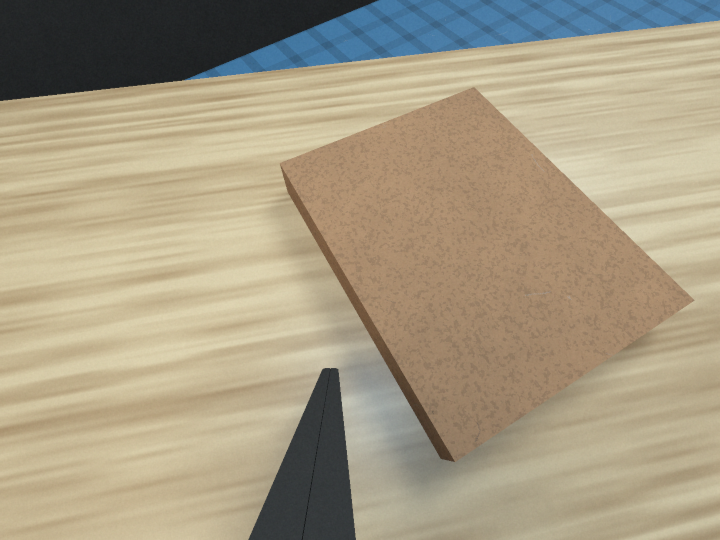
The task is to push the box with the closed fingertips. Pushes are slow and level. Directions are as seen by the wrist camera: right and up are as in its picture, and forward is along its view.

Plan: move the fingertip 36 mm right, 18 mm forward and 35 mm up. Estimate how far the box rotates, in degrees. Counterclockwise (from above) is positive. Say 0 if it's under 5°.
0

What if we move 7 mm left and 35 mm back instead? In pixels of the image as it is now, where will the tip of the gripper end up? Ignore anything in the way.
(296, 409)

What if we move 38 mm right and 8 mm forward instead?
(425, 366)
